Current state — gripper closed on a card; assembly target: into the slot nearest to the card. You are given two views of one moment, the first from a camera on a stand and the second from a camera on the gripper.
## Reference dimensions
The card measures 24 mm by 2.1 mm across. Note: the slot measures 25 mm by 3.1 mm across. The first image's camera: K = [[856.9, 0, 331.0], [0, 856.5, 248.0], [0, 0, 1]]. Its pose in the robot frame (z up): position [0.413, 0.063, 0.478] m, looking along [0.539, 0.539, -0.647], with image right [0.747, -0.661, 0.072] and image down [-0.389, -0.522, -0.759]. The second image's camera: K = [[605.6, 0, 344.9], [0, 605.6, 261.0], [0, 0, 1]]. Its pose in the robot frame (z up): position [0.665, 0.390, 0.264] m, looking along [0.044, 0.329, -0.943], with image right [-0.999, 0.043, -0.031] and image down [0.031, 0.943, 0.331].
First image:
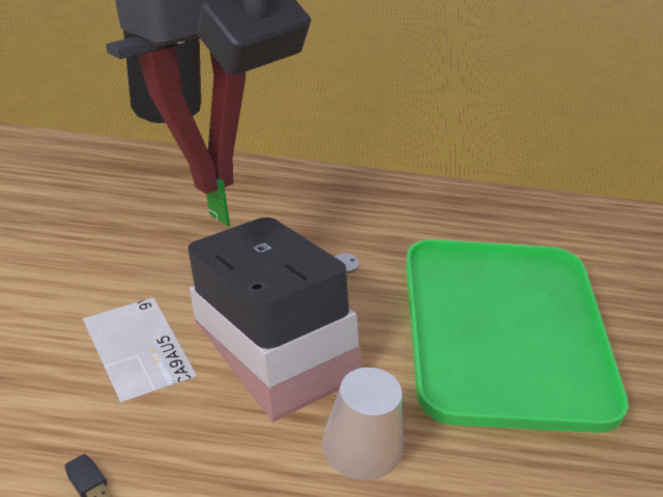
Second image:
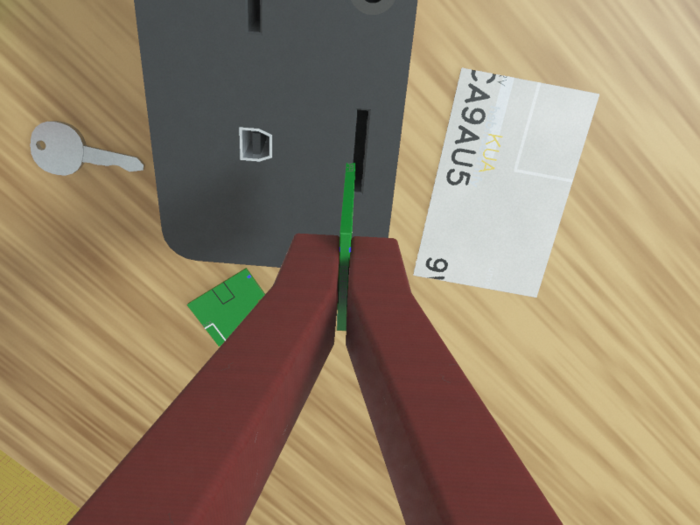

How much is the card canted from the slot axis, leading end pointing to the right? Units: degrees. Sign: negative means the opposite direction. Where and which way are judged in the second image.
-1
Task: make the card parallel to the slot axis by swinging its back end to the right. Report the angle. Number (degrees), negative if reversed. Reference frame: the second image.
-1
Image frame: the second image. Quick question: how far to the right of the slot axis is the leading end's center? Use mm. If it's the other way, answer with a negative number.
-1.5
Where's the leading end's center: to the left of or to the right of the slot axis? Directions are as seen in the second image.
left
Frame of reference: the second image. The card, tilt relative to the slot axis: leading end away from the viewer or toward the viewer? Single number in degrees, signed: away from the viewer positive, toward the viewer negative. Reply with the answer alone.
0
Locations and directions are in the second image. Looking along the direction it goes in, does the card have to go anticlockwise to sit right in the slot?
No
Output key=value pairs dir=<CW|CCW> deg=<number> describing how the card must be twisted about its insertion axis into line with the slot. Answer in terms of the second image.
dir=CW deg=2
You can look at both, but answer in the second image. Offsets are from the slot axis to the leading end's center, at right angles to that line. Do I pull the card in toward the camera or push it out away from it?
Pull it in toward the camera, 1.1 mm.
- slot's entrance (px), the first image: [224, 261]
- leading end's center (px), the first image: [219, 220]
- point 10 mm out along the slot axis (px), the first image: [222, 248]
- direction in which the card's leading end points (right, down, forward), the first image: [0.08, 0.87, 0.49]
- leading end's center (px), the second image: [348, 208]
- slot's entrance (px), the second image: [359, 153]
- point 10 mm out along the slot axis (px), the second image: [358, 168]
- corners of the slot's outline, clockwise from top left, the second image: [357, 110], [368, 111], [361, 193], [350, 192]
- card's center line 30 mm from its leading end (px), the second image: [343, 279]
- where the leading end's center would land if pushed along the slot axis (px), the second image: [353, 156]
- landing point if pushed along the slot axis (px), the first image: [225, 260]
